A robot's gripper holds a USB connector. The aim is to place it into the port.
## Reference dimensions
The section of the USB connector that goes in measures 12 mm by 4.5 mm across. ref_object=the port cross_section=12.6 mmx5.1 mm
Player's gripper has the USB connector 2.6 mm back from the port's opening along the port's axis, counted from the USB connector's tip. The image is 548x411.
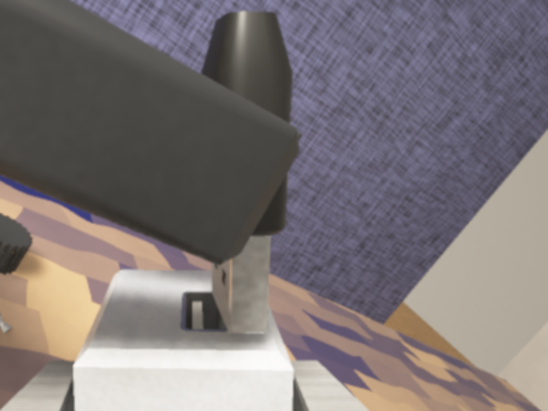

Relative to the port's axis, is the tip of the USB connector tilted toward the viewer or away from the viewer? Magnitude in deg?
2° away
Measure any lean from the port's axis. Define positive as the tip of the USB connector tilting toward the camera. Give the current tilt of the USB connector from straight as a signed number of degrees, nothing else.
-2
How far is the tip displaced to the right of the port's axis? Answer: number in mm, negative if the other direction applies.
4.3
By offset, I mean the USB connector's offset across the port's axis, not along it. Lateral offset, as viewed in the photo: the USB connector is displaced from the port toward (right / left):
Right
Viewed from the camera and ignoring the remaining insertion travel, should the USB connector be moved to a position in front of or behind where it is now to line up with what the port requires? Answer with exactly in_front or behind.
behind
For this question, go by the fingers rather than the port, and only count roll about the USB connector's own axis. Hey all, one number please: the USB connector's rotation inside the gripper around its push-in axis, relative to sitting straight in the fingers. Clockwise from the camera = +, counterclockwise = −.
-7°
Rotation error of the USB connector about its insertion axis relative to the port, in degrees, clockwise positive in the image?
-7
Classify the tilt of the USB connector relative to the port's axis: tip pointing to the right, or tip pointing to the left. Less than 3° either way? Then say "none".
none
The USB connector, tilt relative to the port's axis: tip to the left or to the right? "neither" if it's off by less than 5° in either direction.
neither
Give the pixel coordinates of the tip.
(236,311)
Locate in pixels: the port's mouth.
(203,309)
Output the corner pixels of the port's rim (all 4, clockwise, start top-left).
(186,292), (219,293), (225,329), (185,329)
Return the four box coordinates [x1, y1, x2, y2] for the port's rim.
[185, 292, 225, 329]
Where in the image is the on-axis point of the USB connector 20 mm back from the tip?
(240,152)
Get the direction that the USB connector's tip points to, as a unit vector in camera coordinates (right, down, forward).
[0.01, 0.98, 0.22]
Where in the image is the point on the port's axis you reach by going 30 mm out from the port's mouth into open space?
(204,89)
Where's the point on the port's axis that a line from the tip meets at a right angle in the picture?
(204,292)
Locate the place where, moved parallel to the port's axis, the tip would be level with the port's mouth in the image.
(236,330)
